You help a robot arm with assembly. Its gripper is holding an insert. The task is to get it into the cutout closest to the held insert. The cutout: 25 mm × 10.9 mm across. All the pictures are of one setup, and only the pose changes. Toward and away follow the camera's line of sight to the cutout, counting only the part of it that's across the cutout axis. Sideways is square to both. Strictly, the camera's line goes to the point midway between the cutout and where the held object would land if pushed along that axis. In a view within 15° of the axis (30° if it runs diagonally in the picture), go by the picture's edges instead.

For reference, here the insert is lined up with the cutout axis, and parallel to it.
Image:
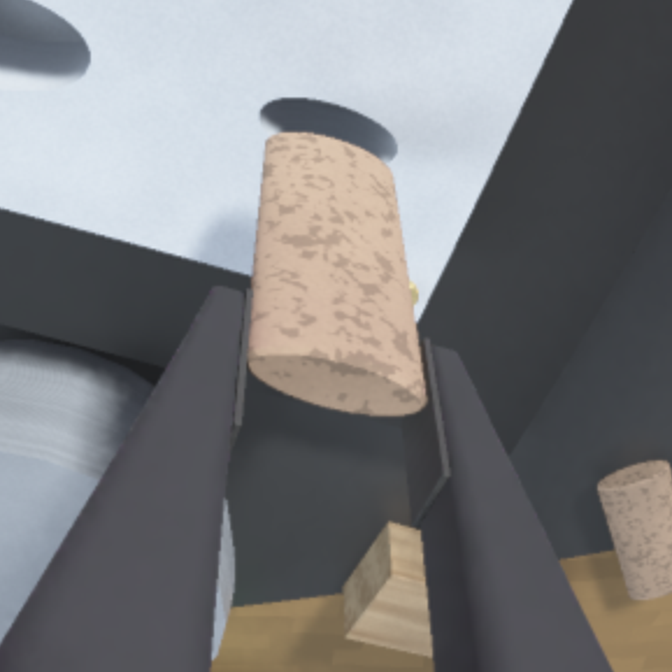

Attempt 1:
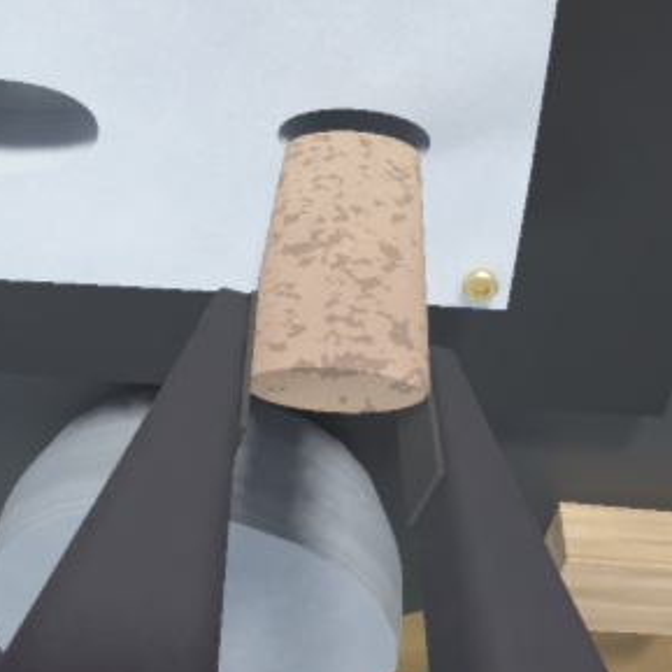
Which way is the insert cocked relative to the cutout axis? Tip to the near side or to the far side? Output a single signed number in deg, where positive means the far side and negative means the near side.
0
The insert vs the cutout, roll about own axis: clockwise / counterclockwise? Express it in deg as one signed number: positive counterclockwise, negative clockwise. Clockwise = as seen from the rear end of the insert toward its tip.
0
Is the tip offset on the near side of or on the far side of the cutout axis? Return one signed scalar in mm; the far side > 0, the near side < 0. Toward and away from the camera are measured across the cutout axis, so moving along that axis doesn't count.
1
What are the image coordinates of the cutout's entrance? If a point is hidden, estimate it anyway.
(353, 139)

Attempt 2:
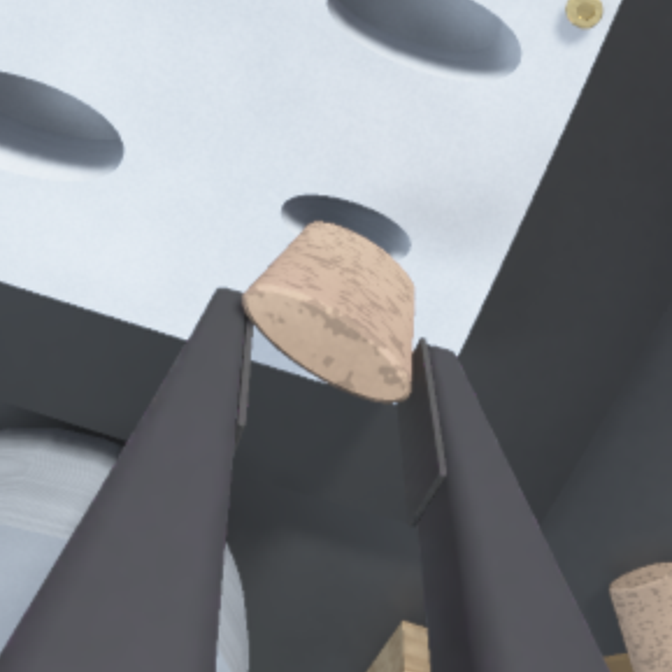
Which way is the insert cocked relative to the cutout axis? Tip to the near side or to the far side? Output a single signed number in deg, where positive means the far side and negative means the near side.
15
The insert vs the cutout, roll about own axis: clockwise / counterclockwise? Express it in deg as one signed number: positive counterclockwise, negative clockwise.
-12
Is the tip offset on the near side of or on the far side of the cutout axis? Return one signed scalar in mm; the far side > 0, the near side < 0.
0
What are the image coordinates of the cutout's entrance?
(346, 229)

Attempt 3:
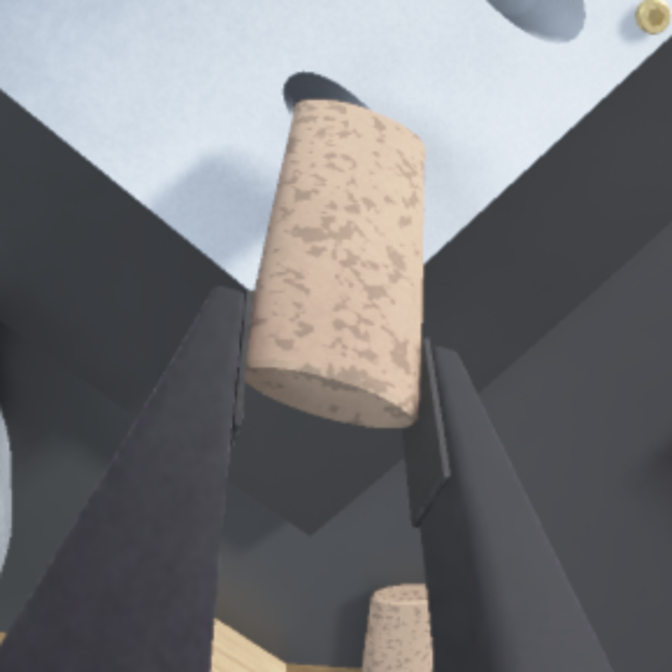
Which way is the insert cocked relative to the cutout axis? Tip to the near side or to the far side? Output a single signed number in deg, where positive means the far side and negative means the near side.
-8
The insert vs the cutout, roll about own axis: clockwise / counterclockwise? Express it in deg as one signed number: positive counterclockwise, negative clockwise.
27
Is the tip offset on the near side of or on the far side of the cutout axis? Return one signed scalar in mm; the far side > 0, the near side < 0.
-1
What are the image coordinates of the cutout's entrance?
(341, 126)

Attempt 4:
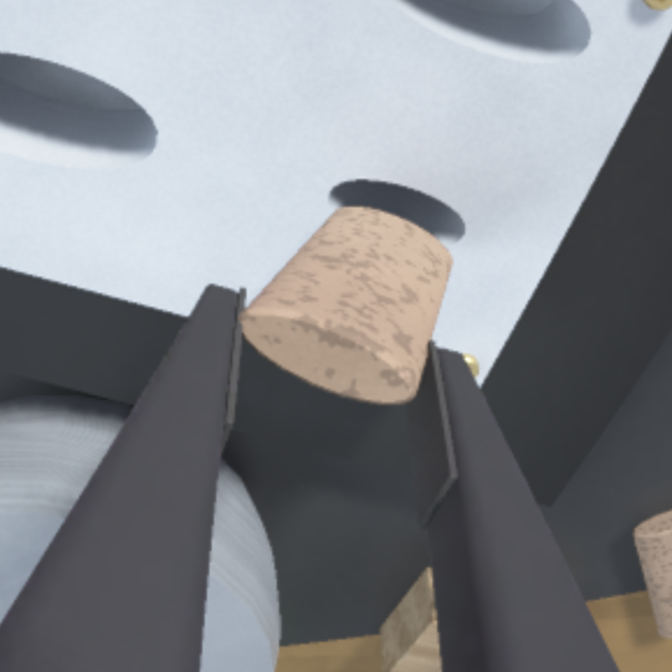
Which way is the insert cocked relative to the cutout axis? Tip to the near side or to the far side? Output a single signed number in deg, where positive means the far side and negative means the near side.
19
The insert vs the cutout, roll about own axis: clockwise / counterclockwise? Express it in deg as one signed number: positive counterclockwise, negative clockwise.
0
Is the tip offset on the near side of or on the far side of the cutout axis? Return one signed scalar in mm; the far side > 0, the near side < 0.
2
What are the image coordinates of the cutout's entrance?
(397, 214)

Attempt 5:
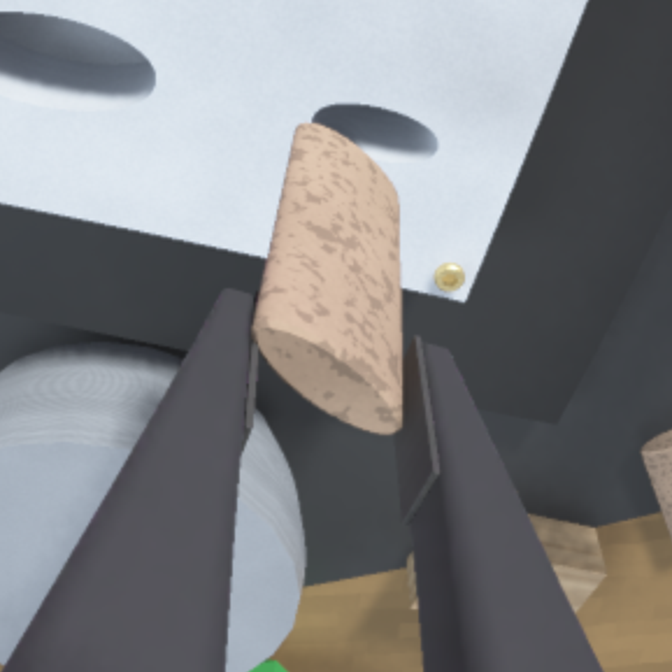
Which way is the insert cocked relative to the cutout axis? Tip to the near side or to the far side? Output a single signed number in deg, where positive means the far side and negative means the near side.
2
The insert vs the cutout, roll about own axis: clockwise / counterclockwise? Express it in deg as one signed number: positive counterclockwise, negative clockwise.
-27
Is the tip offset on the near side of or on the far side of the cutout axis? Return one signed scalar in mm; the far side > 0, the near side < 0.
-7
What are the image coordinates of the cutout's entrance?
(375, 133)

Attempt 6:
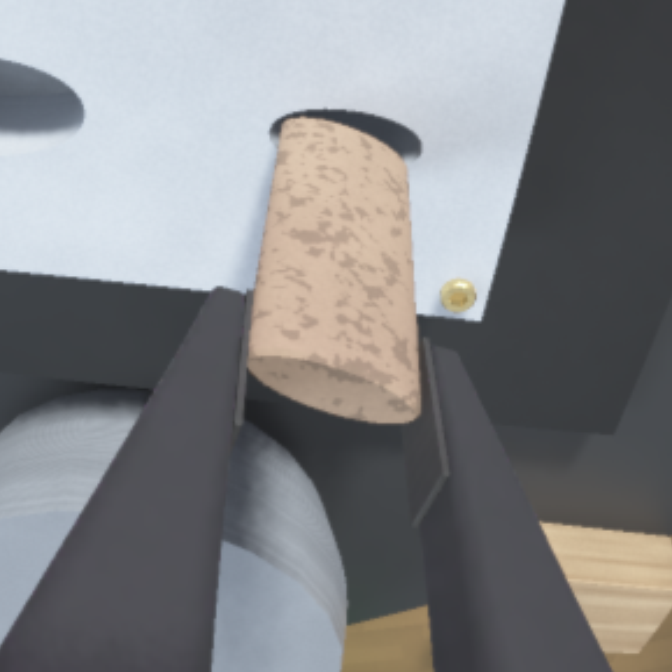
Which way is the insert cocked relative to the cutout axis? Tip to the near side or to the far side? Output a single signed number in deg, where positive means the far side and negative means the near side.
-2
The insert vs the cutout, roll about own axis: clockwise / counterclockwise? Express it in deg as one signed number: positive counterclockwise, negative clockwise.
-15
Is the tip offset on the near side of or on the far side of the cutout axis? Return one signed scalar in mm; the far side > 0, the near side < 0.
1
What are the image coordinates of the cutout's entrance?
(346, 140)

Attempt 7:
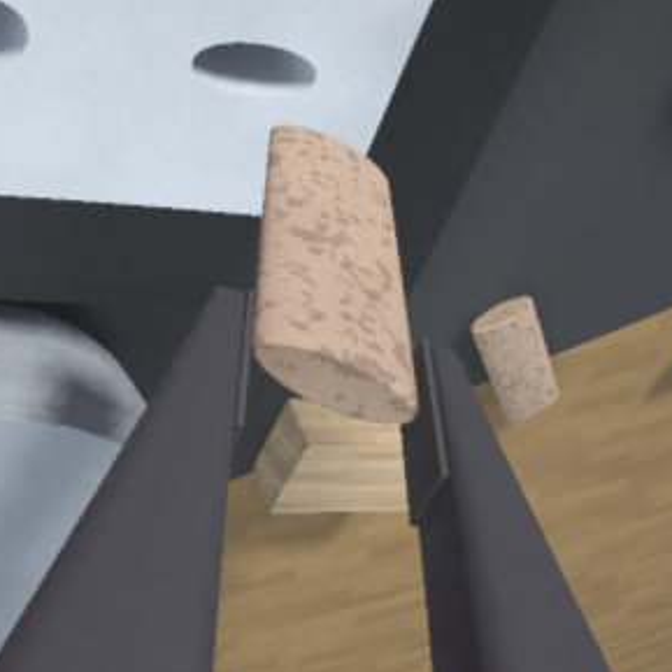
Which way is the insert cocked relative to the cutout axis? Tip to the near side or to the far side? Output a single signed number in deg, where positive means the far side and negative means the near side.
16
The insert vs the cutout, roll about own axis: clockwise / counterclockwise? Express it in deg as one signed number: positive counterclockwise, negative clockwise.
-12
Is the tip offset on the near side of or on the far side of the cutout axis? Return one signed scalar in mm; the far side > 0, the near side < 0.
2
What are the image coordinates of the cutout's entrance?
(255, 70)
